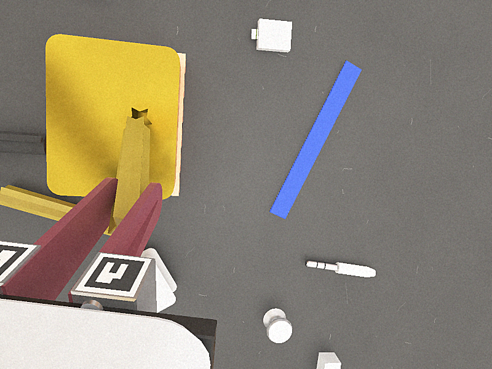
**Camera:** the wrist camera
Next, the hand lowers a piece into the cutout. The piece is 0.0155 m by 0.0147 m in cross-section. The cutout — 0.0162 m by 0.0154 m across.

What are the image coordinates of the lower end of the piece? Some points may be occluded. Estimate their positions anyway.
(136, 125)

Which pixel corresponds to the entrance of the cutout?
(139, 118)

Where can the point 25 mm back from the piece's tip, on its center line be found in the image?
(134, 146)

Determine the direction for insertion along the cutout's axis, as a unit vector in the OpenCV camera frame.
[-0.16, -0.16, 0.97]

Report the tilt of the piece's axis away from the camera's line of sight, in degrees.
27

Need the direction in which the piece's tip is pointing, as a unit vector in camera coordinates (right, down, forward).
[-0.21, -0.59, 0.78]

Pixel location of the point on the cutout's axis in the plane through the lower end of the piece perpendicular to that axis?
(136, 118)

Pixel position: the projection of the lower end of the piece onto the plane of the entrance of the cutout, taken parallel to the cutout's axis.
(139, 125)

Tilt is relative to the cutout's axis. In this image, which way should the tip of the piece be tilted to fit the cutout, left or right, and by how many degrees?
Right, 4 degrees

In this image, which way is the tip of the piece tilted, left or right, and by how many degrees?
Left, 4 degrees

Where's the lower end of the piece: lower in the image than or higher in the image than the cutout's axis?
Lower

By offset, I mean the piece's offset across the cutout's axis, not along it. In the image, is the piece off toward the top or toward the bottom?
Bottom

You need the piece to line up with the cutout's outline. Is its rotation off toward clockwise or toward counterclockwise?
It's off toward counterclockwise.

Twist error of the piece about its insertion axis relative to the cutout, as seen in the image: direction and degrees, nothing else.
counterclockwise 4°

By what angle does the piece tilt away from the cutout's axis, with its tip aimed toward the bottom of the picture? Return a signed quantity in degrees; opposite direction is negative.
-27

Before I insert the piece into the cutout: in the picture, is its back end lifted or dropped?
Dropped
